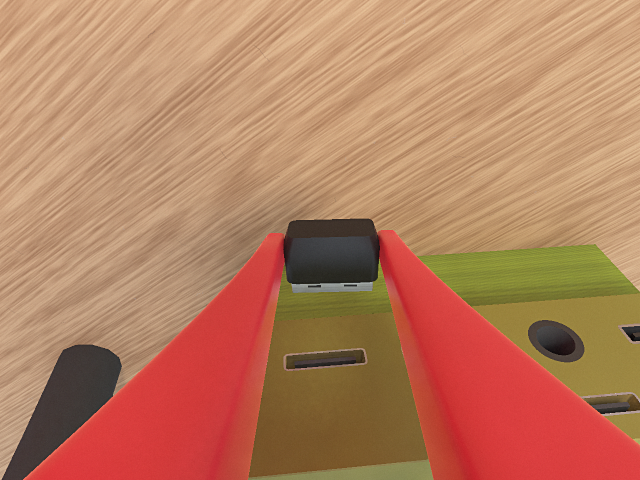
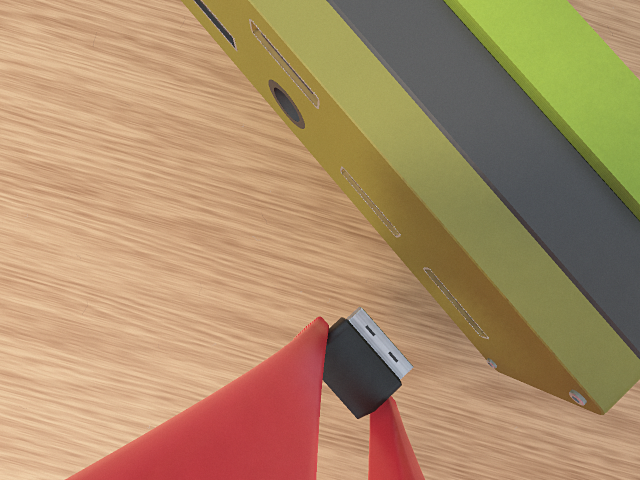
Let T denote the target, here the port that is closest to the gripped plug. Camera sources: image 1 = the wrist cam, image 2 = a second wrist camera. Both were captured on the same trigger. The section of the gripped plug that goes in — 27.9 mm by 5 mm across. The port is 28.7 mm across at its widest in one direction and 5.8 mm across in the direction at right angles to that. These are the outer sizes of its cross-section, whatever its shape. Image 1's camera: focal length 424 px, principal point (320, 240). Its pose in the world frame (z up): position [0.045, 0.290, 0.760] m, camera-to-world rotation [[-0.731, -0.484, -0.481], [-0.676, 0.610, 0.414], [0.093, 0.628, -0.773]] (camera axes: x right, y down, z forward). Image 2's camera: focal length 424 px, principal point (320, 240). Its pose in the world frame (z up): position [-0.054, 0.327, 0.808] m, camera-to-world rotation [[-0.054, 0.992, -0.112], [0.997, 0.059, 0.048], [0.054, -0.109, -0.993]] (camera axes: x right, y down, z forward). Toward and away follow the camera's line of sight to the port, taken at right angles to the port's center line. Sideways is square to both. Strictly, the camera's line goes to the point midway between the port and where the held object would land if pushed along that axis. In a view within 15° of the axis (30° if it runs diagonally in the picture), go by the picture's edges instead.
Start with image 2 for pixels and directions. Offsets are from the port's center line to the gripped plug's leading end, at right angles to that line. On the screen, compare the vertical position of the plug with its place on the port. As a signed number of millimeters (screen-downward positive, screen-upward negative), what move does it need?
+6.8 mm
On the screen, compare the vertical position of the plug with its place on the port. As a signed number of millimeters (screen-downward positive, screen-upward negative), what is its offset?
-6.8 mm
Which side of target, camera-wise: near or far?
Far.
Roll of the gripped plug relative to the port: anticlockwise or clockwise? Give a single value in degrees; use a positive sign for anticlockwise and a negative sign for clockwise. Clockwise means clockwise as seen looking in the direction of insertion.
-5
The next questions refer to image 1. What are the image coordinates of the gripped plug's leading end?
(332, 287)
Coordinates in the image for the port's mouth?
(325, 359)
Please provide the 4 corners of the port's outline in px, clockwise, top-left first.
(285, 355), (363, 349), (365, 362), (285, 369)
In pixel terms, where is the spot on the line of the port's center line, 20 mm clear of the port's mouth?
(325, 323)
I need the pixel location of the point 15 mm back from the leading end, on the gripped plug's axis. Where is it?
(331, 255)
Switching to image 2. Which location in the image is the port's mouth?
(455, 302)
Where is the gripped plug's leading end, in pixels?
(386, 336)
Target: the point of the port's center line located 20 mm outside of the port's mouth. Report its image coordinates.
(410, 342)
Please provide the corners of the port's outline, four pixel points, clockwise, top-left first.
(424, 269), (429, 269), (488, 337), (480, 335)
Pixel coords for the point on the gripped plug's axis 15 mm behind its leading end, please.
(355, 365)
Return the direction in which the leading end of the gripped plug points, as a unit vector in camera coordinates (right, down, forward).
[0.75, -0.66, 0.11]
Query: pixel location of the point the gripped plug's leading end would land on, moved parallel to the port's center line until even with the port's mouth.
(435, 293)
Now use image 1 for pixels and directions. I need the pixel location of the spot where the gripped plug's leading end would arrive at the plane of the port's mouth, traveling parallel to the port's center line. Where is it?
(331, 330)
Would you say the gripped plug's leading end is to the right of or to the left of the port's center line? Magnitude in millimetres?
2.2 mm right
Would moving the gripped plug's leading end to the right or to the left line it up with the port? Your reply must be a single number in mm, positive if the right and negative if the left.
-2.2
